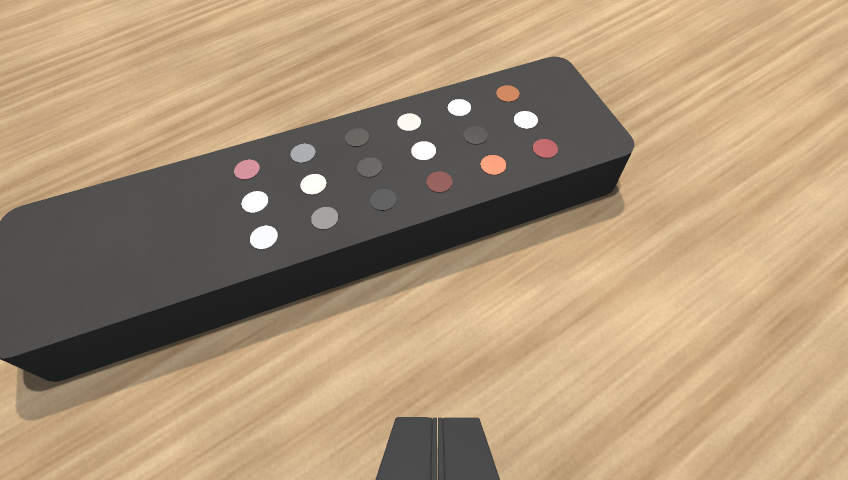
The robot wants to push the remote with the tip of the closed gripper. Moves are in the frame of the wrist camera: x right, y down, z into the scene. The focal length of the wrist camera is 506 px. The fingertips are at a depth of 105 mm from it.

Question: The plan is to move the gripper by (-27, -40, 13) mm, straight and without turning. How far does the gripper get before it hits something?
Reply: All the way
